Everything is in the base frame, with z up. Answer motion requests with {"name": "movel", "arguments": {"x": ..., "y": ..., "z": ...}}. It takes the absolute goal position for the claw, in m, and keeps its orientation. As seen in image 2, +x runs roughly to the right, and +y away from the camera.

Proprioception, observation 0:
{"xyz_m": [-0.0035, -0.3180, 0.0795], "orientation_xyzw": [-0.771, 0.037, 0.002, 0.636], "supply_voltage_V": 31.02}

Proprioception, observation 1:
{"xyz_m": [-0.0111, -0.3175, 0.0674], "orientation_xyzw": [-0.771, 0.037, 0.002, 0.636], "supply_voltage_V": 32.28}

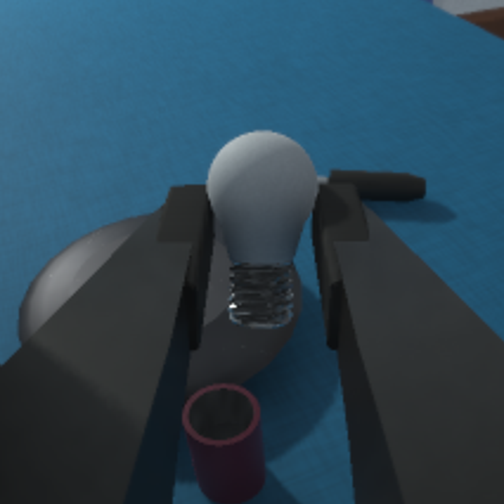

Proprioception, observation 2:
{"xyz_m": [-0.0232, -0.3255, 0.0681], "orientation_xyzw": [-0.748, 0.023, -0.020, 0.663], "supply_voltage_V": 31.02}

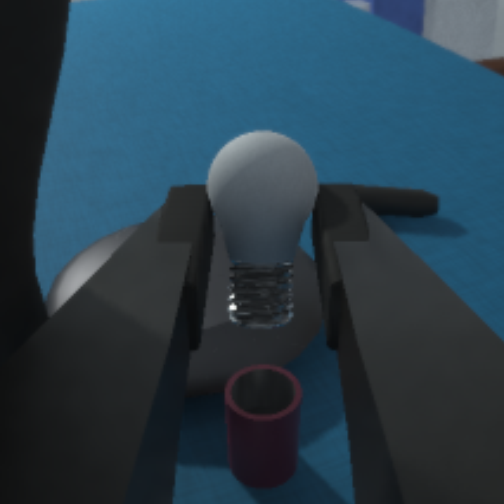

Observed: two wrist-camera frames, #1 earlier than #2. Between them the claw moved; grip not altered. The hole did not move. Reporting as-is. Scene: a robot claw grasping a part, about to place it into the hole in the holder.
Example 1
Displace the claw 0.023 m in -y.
{"name": "movel", "arguments": {"x": -0.0232, "y": -0.3485, "z": 0.0681}}
